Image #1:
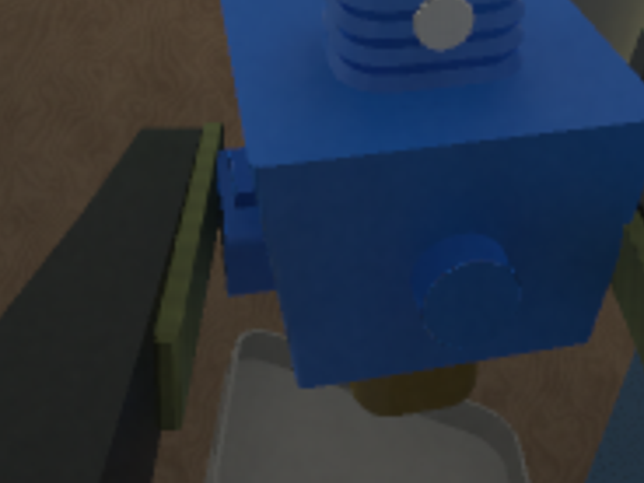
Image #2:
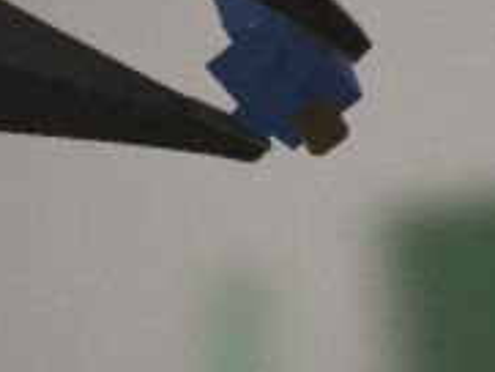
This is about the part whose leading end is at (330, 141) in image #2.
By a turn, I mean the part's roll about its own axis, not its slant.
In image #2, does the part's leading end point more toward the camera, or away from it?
Toward

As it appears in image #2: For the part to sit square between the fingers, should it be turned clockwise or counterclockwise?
Counterclockwise

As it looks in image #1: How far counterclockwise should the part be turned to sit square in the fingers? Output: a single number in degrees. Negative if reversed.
-11
